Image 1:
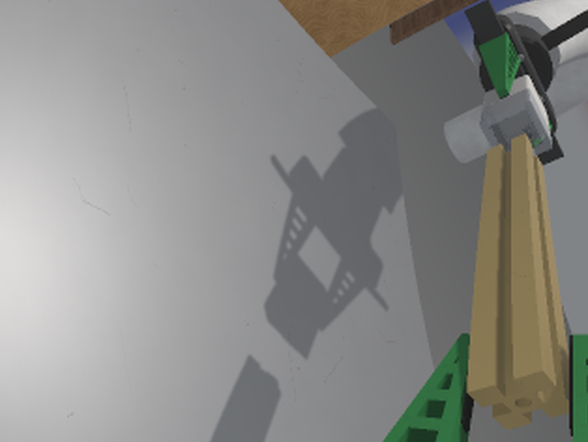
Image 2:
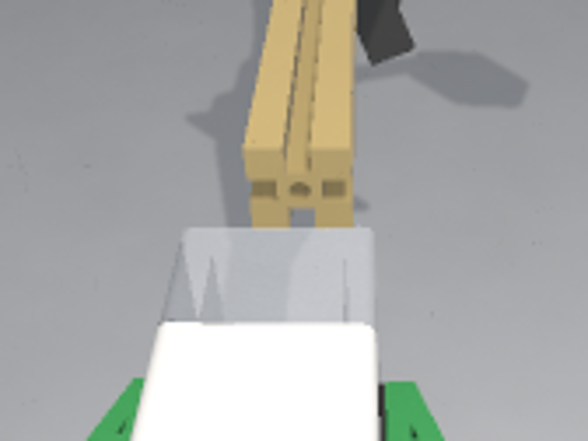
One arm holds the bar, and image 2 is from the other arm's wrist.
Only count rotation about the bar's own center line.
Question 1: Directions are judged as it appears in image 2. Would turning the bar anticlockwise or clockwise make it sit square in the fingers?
anticlockwise
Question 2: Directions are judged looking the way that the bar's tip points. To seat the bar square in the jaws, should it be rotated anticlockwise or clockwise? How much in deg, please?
21 degrees clockwise
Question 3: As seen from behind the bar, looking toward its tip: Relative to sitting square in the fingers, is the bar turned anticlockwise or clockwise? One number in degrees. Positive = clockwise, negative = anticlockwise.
-21
